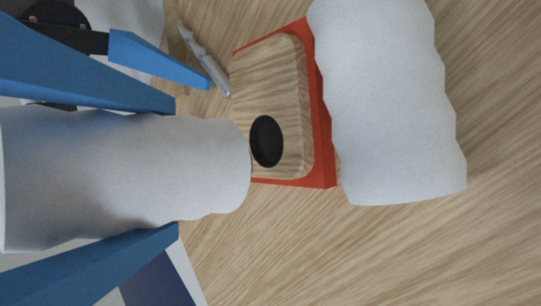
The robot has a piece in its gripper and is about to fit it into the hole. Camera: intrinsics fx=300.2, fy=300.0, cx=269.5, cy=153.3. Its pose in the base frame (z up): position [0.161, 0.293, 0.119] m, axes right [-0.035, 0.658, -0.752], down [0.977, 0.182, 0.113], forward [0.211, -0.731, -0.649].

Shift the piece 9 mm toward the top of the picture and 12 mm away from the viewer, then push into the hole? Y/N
No. Tilt the piece's rear end 5° toward the bottom of the picture and 5° away from the viewer, pivoting on its tip. Then make that move, and guide it straight in.

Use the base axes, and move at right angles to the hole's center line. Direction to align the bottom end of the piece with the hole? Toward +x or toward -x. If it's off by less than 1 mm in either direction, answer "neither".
-x

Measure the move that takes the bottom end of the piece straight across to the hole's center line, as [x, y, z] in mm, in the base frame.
[-5.1, -14.2, 0.0]

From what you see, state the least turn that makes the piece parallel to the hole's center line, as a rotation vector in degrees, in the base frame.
[3, 6, 0]
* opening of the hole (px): x=265, y=141
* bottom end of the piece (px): x=232, y=164
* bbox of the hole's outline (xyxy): [249, 114, 283, 168]
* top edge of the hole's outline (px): x=261, y=115
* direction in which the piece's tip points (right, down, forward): [0.70, -0.03, 0.71]
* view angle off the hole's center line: 50°
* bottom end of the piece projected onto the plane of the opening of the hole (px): x=283, y=156
